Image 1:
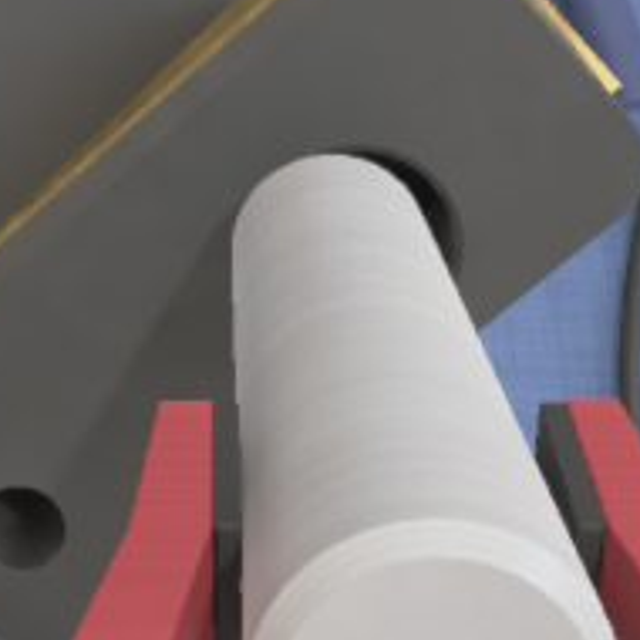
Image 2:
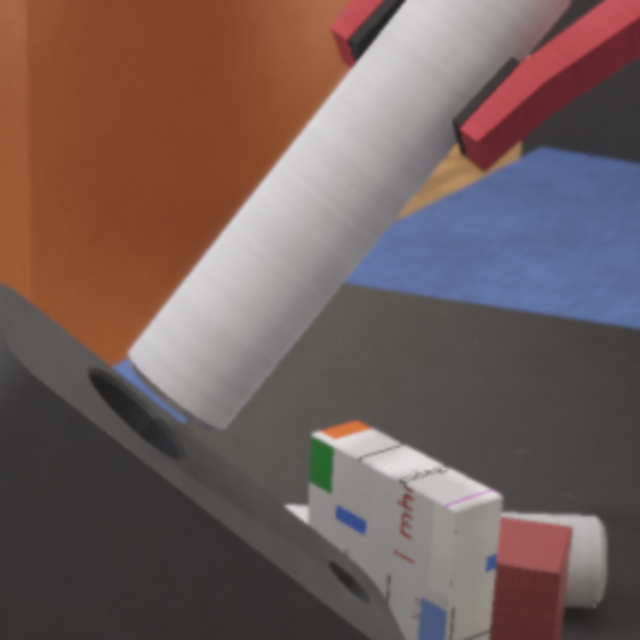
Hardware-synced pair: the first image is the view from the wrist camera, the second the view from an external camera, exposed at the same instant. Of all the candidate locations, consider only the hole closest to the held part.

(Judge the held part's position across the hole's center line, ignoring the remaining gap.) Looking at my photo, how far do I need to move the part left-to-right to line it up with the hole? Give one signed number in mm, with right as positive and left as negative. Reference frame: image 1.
+4 mm

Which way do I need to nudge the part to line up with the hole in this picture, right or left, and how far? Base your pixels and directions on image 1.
Right, 4 mm

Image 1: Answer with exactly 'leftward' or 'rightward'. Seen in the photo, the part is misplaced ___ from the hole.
leftward

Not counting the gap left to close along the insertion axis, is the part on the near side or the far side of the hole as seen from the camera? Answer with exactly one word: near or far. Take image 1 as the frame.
near

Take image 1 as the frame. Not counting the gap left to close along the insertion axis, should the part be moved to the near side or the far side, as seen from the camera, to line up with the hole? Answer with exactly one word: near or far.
far

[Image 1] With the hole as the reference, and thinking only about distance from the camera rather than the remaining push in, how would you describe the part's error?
Closer to the camera than the target

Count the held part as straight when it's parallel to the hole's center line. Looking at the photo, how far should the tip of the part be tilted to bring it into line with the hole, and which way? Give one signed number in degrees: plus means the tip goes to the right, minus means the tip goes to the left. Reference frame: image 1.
5°

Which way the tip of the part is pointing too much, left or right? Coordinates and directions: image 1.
It points too much to the left.
